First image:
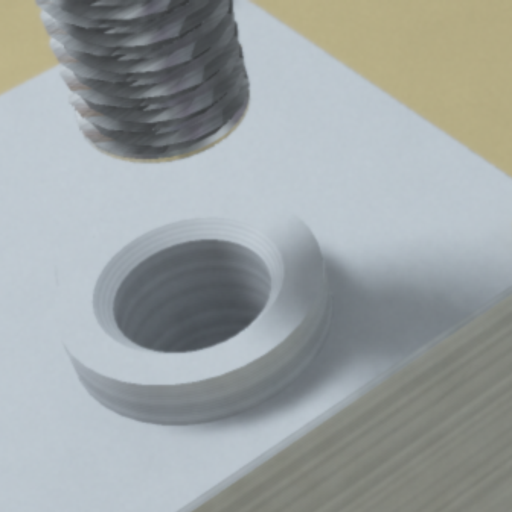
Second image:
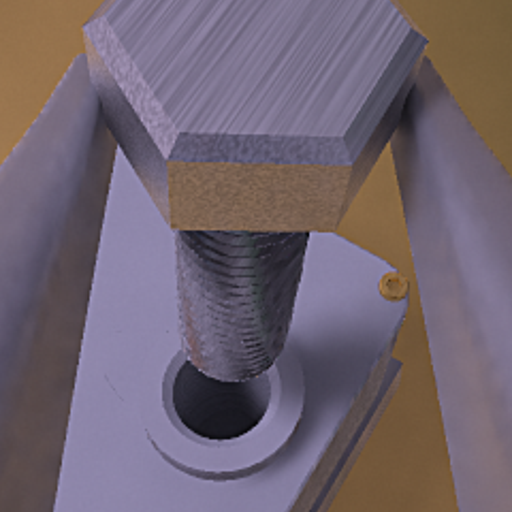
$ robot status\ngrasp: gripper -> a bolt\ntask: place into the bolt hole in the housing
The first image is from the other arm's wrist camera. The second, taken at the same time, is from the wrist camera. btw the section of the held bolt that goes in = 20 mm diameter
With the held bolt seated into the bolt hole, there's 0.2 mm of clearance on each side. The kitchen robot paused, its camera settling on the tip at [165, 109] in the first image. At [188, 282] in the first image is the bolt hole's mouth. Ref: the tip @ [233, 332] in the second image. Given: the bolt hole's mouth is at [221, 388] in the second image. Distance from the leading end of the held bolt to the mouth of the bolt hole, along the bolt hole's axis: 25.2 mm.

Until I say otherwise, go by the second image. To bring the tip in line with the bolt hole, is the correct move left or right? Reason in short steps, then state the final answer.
Tip at [233, 332], bolt hole at [221, 388]
Gap along the axis ≈ 25.2 mm
Pushed straight in, it lands at [236, 376]
Its miss has a component of 15.6 px right
Scale that way ≈ 4.89 px/mm
Offset = 15.6 / 4.89 = 3.2 mm
Final answer: left
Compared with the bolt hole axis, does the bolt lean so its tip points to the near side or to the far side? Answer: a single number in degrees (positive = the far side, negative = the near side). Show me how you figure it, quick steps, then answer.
Tip at [233, 332]
50 mm back along its center line: [244, 203]
If it were straight, that would be at [224, 201]
The difference has a component of 3.6 px to the near side
At about 6.38 px/mm, that's 3.6 / 6.38 = 0.6 mm
Its tail end leans asin(0.6 / 50) = 1° that way, so its tip points to the far side
Final answer: 1
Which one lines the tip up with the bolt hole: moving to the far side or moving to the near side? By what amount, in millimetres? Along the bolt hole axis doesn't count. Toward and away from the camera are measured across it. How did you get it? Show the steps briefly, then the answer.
The second image: tip at [233, 332], bolt hole at [221, 388]
The first image: tip at [165, 109], bolt hole at [188, 282]
Let g be the gap along the axis, d the offset away from the second image's camera, and s the offset to the right in the second image
s ≈ 3.2 mm
In the second image it looks 9.9 mm out along the axis: 0.31 g + 0.95 d - 0.02 s = 9.9
In the first image it looks 19.0 mm out along the axis: 0.75 g + 0.56 d - 0.36 s = 19.0
Solving: g = 25.2 mm, d = 2.3 mm
Final answer: near side, 2.3 mm
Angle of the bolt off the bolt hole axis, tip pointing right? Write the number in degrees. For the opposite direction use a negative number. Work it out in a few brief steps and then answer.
Tip at [233, 332]
50 mm back along its center line: [244, 203]
If it were straight, that would be at [224, 201]
The difference has a component of 19.9 px right
At about 7.29 px/mm, that's 19.9 / 7.29 = 2.7 mm
Its tail end leans asin(2.7 / 50) = 3° that way, so its tip points left
Final answer: -3
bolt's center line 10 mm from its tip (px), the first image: [145, 34]
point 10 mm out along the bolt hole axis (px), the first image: [167, 223]
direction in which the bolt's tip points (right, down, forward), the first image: [0.06, 0.61, 0.79]
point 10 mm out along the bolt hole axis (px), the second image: [219, 372]
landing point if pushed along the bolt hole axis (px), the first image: [217, 272]
